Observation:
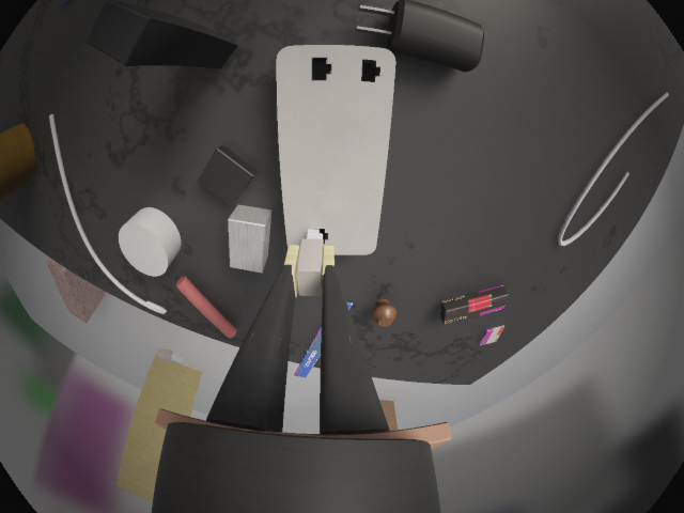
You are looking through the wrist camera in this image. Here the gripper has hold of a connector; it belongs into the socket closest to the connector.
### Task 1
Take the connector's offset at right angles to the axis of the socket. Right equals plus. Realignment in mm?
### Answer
3 mm
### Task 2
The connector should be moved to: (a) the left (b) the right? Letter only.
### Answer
b
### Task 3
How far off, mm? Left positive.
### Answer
3 mm
